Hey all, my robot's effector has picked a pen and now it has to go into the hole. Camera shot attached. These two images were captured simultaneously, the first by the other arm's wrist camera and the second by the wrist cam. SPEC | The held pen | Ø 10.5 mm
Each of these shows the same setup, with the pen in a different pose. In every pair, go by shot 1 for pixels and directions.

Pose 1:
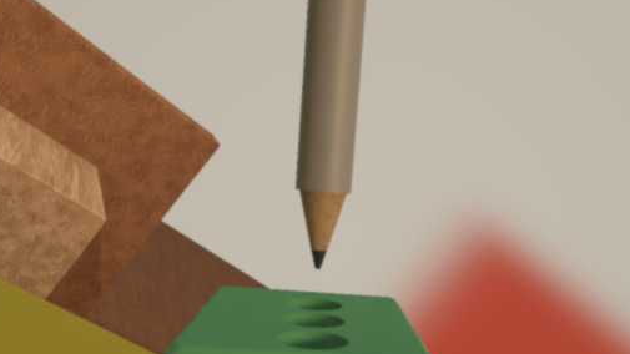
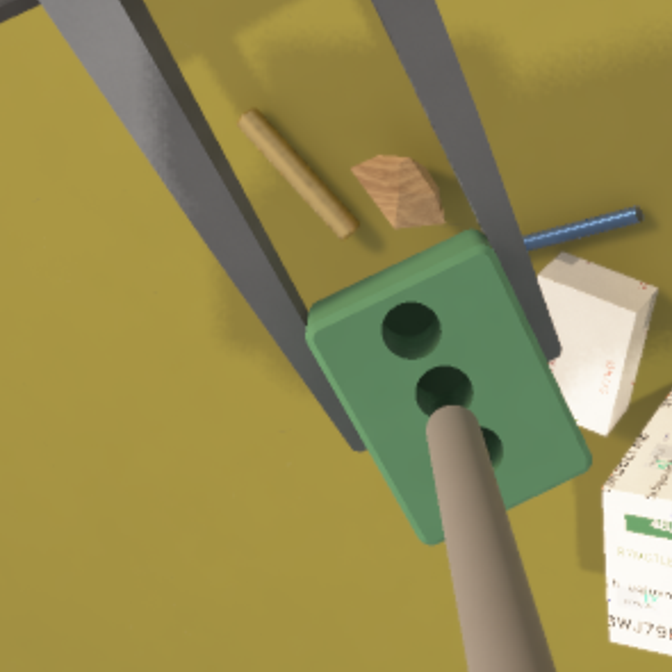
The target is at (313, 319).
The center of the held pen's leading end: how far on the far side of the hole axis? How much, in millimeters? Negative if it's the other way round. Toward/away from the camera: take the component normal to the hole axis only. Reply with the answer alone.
0.3

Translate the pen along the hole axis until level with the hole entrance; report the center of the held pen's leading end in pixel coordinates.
(313, 319)

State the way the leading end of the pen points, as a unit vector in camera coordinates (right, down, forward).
[-0.08, 0.99, 0.14]

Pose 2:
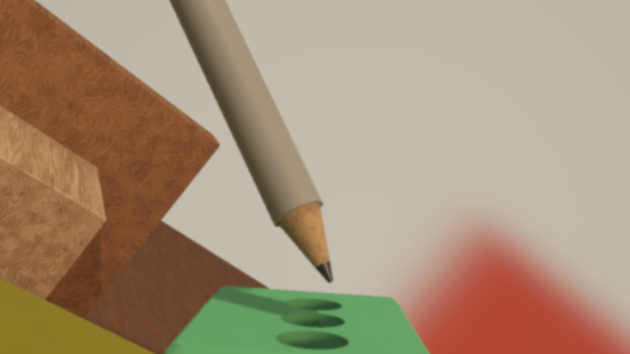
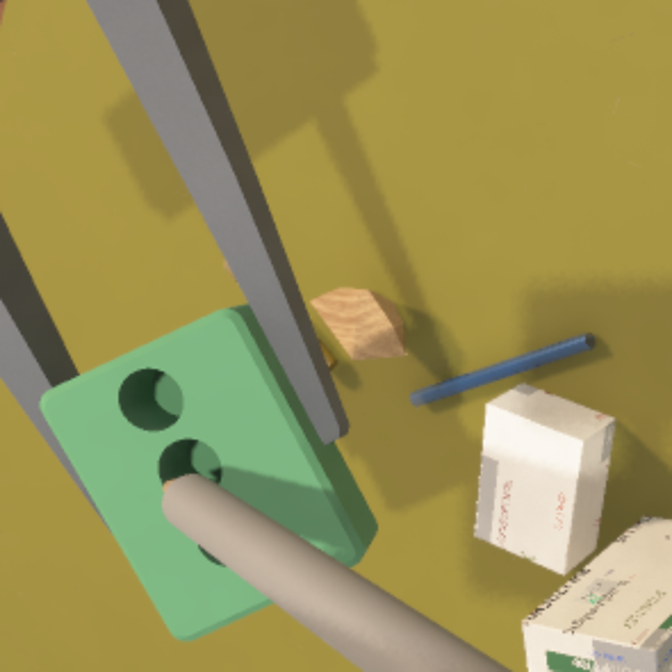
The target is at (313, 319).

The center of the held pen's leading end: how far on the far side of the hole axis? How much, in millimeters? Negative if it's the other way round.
0.1

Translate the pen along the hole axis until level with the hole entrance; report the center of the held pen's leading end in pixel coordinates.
(327, 320)

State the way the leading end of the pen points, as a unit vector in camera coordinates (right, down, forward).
[0.43, 0.89, -0.14]

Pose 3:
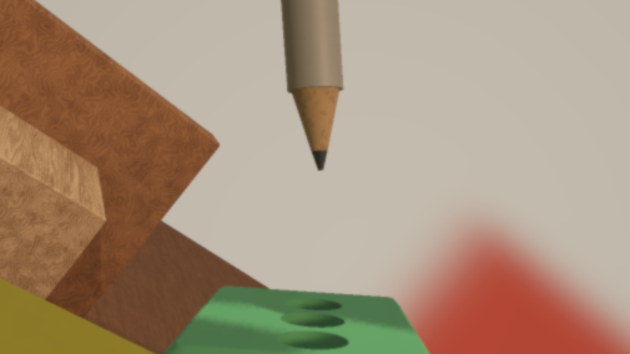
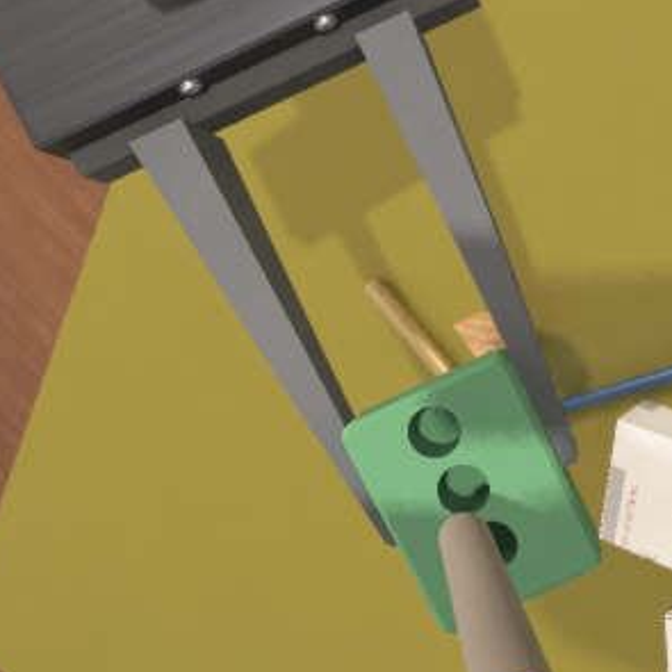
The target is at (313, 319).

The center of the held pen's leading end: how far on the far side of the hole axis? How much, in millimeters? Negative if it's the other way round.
1.8

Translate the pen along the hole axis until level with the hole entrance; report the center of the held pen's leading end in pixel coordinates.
(310, 317)

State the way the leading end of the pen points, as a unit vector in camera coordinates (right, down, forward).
[0.06, 0.99, 0.14]

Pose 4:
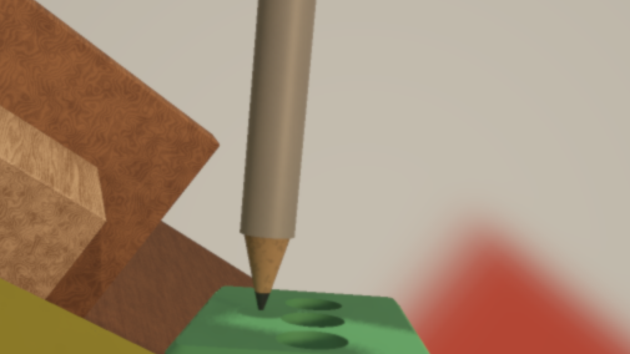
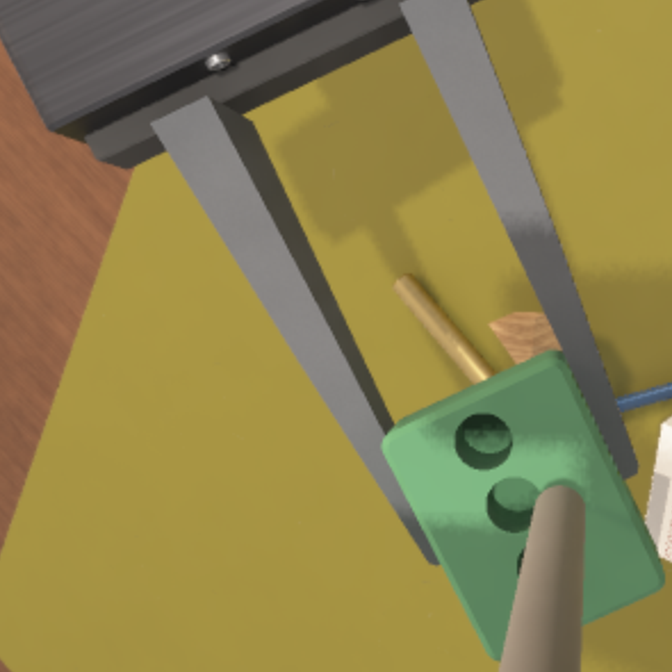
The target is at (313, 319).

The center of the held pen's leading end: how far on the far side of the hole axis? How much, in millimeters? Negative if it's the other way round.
2.6

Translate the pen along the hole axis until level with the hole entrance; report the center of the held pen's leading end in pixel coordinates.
(260, 313)

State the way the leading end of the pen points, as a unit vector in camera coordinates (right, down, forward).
[-0.11, 0.98, 0.15]

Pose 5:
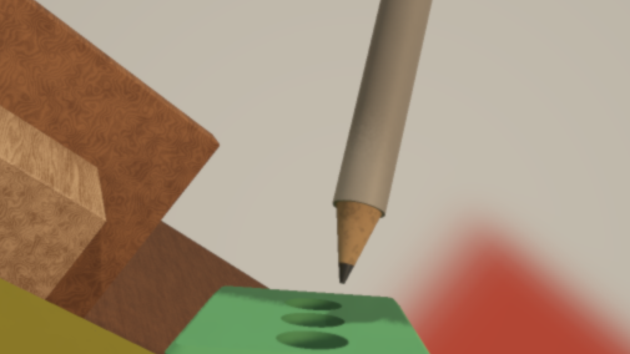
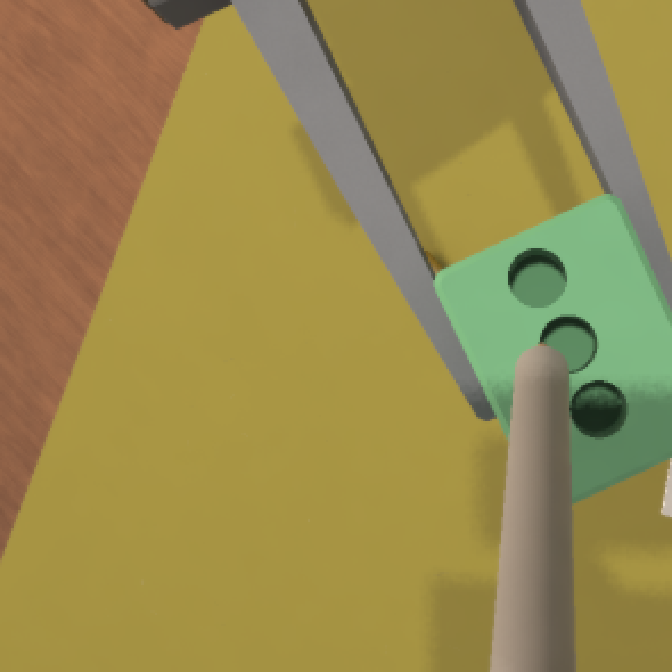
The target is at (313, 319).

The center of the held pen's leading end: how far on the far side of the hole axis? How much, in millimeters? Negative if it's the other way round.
-2.2

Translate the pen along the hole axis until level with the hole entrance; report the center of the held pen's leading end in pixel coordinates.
(338, 324)

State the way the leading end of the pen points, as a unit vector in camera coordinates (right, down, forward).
[-0.21, 0.96, -0.19]

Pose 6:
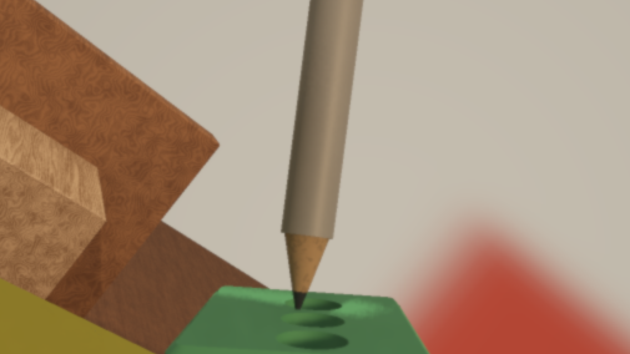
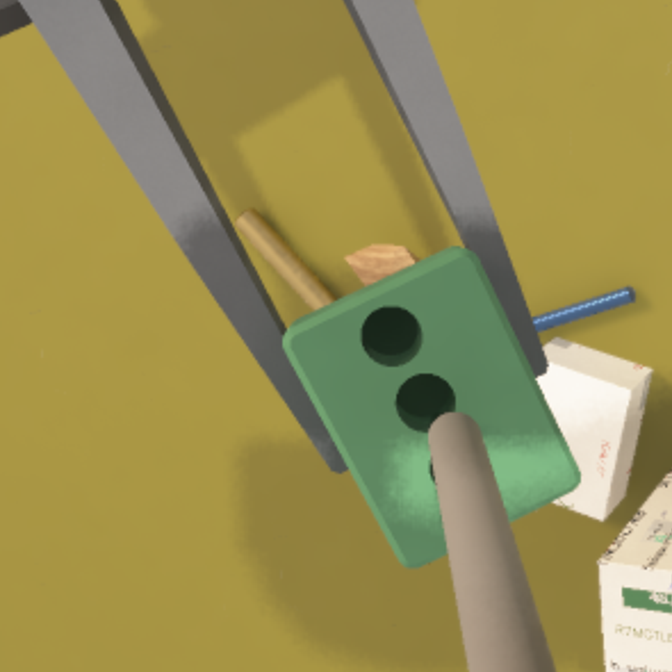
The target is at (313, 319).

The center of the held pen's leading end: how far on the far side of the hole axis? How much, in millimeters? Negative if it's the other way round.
4.5

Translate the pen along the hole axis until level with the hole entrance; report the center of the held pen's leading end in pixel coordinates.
(297, 313)

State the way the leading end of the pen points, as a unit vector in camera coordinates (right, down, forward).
[-0.13, 0.99, 0.02]
